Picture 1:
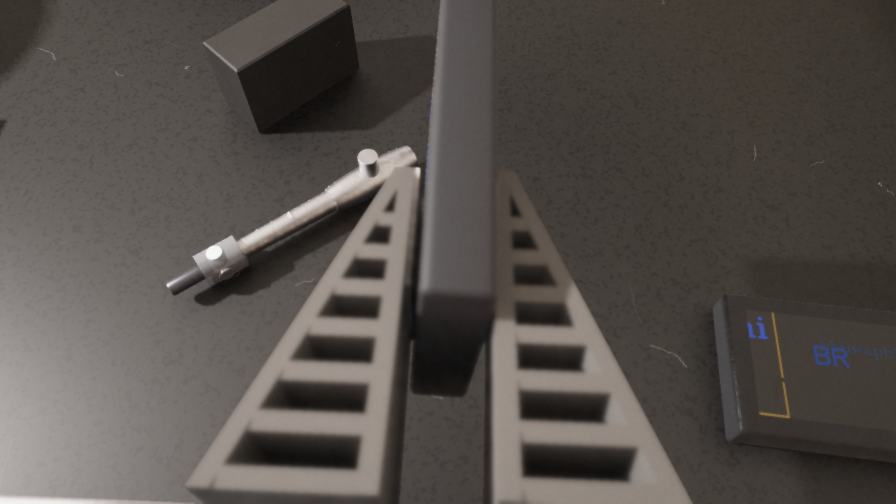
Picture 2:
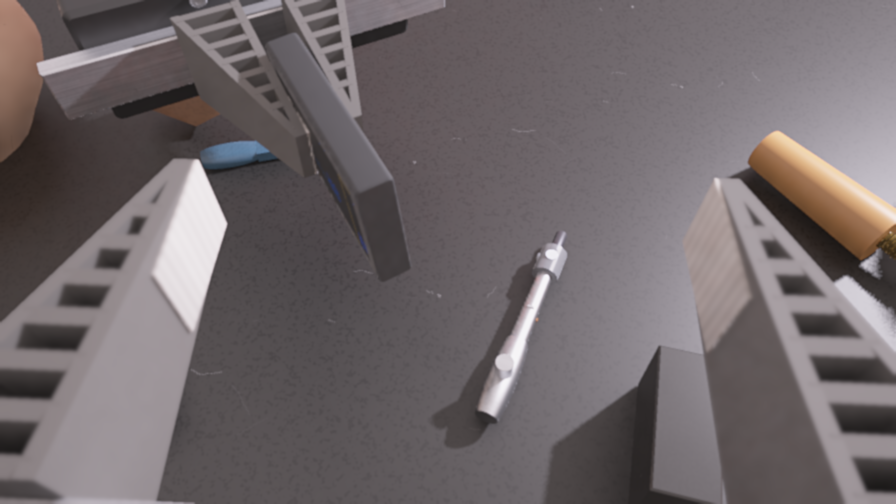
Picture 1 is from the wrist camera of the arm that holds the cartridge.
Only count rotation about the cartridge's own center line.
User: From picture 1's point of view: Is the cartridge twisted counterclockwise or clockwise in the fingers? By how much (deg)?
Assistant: Clockwise, 5°

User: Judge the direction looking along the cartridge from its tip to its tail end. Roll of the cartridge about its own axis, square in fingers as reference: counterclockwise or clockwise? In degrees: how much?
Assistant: Counterclockwise, 5°

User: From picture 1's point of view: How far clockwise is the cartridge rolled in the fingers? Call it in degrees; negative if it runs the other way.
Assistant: 5
